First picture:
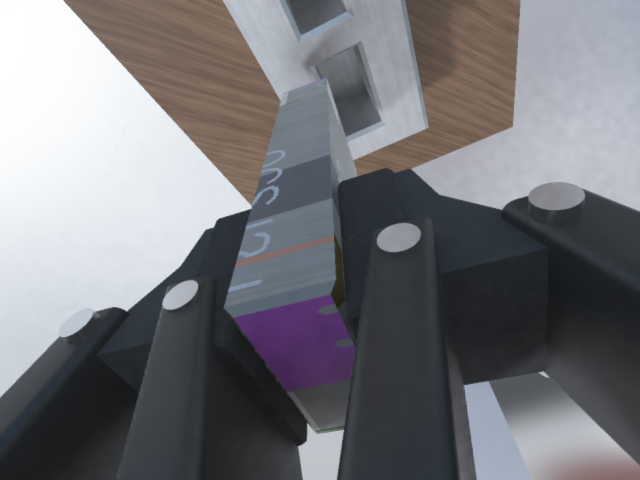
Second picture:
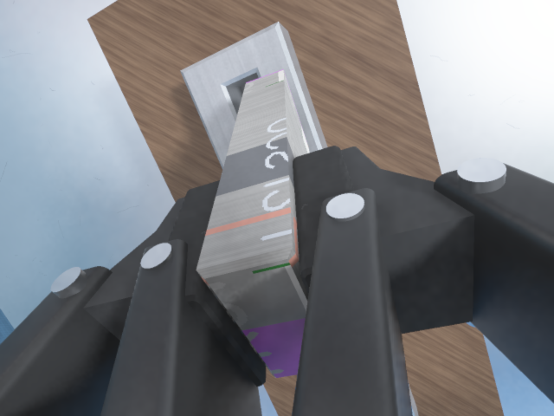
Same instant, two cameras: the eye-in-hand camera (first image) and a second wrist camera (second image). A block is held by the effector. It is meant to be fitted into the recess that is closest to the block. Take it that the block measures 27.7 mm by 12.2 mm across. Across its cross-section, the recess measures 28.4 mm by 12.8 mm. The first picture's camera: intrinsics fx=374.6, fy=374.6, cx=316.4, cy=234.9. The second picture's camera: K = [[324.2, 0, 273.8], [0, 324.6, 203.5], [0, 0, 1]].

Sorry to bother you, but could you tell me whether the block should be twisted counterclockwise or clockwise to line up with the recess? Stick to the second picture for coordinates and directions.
Counterclockwise
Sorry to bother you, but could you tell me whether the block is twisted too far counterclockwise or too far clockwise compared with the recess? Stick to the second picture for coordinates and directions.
Clockwise
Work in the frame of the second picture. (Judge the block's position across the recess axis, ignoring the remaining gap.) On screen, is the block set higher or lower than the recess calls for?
higher
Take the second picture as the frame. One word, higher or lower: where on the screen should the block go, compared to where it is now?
lower
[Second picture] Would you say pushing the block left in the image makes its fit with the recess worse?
No
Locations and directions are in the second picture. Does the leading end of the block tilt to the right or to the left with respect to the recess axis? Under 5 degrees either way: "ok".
Left
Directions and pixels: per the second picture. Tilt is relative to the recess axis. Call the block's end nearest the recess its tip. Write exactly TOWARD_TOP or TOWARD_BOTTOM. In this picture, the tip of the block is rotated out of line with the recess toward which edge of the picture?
TOWARD_TOP
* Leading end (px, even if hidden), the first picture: (321, 132)
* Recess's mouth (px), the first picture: (351, 98)
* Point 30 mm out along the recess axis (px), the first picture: (380, 166)
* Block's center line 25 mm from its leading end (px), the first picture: (322, 173)
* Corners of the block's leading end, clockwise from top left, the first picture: (287, 94), (324, 80), (352, 166), (319, 176)
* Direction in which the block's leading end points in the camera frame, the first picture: [0.01, -0.60, 0.80]
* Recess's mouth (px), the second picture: (254, 117)
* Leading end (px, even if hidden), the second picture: (279, 116)
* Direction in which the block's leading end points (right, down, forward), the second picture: [0.01, -0.60, 0.80]
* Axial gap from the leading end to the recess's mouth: 12.3 mm
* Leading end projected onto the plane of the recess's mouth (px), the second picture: (285, 113)
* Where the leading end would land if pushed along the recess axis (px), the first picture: (313, 106)
